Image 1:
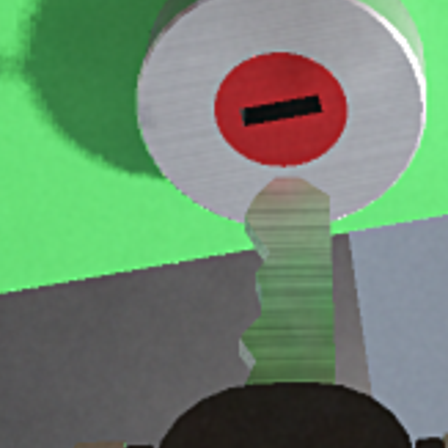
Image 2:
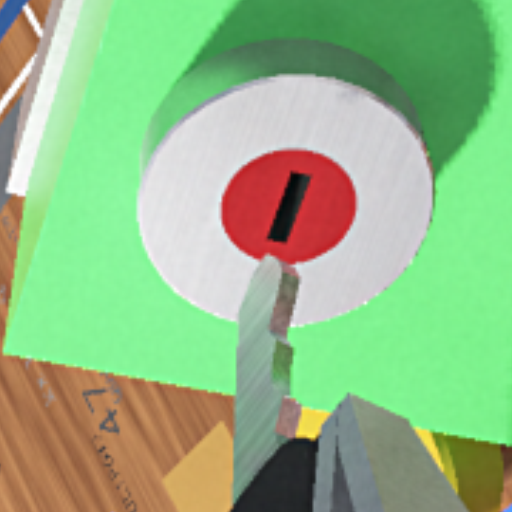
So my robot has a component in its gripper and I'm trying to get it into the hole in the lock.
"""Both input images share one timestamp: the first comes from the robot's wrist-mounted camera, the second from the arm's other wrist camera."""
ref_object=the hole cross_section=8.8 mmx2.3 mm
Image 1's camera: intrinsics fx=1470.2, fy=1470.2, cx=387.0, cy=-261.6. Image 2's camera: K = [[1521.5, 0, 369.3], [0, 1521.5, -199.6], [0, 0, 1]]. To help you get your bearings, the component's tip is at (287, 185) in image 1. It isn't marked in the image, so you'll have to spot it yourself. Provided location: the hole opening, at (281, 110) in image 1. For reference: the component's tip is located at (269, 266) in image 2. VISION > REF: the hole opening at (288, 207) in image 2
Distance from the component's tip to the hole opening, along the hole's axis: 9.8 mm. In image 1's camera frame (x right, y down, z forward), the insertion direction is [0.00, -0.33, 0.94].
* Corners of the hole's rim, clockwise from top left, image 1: (239, 108), (318, 94), (322, 112), (244, 126)
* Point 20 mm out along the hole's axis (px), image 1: (267, 229)
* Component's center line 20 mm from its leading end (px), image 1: (286, 330)
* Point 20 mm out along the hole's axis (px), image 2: (304, 335)
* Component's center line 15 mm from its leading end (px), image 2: (268, 375)
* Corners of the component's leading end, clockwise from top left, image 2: (266, 253), (284, 261), (271, 279), (253, 271)
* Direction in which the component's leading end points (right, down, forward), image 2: [-0.06, -0.37, 0.93]
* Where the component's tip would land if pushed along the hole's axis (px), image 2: (263, 207)
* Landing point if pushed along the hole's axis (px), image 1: (292, 129)
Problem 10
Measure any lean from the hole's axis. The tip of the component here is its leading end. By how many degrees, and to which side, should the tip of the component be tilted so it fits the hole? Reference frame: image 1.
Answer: 3° to the right
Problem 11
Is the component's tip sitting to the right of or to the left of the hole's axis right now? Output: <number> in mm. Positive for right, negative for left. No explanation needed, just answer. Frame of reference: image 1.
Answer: +1.5
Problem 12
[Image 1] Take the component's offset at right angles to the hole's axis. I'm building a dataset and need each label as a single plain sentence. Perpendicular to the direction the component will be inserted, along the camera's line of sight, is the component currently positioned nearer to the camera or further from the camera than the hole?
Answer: It is positioned further from the camera.
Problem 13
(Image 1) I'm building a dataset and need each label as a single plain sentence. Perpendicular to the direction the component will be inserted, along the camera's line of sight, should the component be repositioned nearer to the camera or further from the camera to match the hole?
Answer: It should be repositioned nearer to the camera.
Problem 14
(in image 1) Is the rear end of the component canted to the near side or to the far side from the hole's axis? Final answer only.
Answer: Far side
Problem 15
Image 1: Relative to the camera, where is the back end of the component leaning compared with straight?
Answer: Away from the camera
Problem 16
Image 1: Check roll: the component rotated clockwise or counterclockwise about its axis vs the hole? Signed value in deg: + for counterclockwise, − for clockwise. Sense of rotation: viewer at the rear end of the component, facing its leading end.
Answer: -13
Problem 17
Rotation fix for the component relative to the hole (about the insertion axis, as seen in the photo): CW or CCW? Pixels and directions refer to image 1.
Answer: CCW
